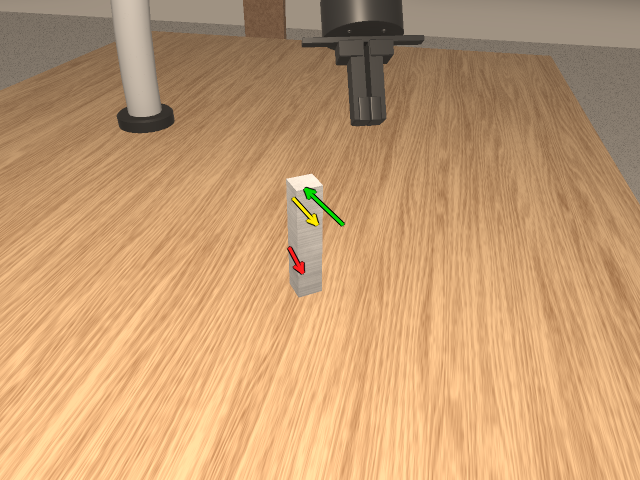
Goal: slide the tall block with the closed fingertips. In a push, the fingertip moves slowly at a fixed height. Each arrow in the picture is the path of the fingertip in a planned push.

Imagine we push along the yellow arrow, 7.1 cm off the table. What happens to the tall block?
It starts to tip over.
